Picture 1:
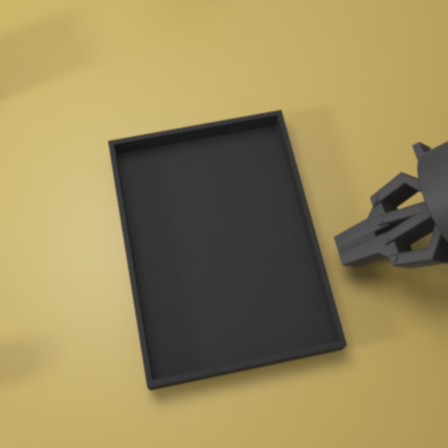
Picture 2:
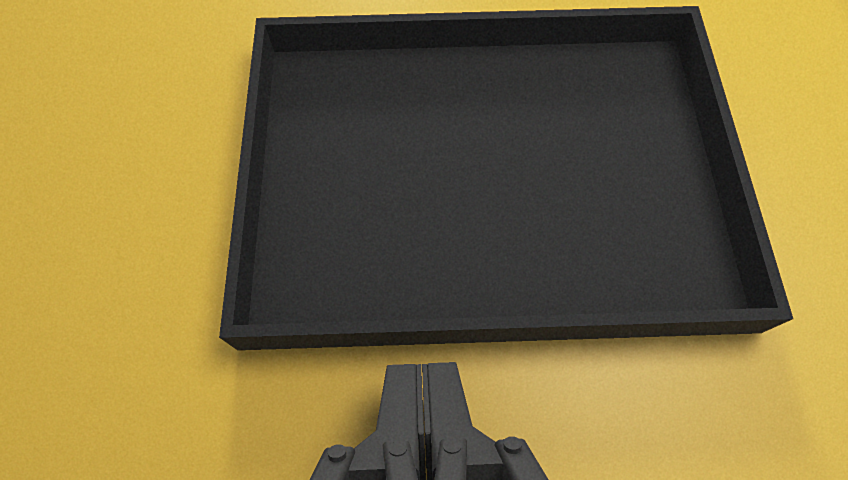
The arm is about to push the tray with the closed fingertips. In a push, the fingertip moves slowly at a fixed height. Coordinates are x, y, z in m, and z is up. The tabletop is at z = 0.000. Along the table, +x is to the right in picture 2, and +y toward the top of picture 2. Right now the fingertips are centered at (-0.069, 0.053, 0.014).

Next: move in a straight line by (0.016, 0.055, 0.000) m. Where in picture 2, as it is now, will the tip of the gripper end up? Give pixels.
(467, 237)

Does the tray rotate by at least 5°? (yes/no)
no
